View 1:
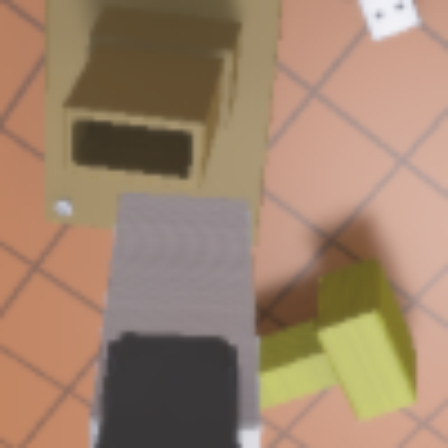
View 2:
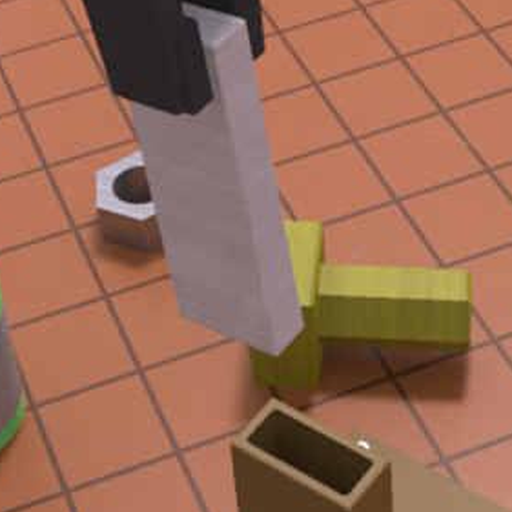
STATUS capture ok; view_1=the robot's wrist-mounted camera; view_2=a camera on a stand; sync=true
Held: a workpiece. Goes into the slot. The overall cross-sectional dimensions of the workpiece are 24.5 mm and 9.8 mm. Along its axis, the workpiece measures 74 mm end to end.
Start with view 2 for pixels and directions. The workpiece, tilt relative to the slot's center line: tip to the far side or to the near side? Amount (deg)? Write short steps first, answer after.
If it were straight, the workpiece would be seen about 43° from end-on
It's seen about 48° from end-on
Its back end leans 48 - 43 = 5° to the far side, so its tip points to the near side
So: Near side, 5 degrees
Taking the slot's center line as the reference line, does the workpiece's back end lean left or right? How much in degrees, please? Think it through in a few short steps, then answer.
Tip at [242, 323]
30 mm back along its center line: [216, 207]
If it were straight, that would be at [230, 213]
The difference has a component of 12.8 px left
At about 5.26 px/mm, that's 12.8 / 5.26 = 2.4 mm
Its back end leans asin(2.4 / 30) = 5° that way, so its tip points right
So: Left, 5 degrees
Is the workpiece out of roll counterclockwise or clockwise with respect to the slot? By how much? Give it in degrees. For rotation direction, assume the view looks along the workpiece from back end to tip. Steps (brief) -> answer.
Across its tip, its midline runs from [196, 305] to [289, 342]
Matched to the slot, that would run from [197, 304] to [288, 343]
So it's rolled about 1° counterclockwise
So: Counterclockwise, 1 degree
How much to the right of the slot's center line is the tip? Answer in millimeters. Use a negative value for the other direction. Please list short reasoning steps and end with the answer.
Tip at [242, 323], slot at [309, 451]
Gap along the axis ≈ 29.0 mm
Pushed straight in, it lands at [252, 420]
Its miss has a component of 53.8 px left
Scale that way ≈ 4.84 px/mm
Offset = 53.8 / 4.84 = 11.1 mm
So: -11.1
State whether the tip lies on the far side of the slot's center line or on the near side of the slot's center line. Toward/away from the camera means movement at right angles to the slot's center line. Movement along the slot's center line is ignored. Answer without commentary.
Far side
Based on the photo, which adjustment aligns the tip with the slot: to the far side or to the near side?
Near side
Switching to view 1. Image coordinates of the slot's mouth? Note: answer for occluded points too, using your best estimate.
[132, 148]
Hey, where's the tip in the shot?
[183, 217]
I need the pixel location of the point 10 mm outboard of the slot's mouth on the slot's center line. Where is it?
[124, 168]
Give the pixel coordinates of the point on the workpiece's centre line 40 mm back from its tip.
[179, 326]
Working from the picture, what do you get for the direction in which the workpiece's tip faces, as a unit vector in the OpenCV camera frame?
[-0.02, -0.58, 0.81]
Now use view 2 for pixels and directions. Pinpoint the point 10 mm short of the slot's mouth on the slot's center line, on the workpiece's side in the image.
[306, 418]
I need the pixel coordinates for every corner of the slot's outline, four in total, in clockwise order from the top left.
[274, 407], [375, 462], [346, 497], [244, 440]
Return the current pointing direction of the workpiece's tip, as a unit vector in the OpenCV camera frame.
[0.18, 0.84, 0.52]
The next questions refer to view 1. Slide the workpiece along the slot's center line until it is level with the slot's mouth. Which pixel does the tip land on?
[201, 156]
